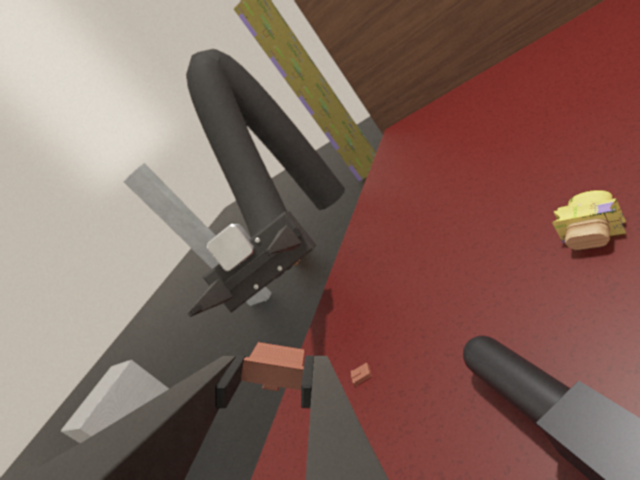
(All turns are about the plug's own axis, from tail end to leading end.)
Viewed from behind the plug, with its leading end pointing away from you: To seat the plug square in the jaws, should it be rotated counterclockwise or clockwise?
Counterclockwise
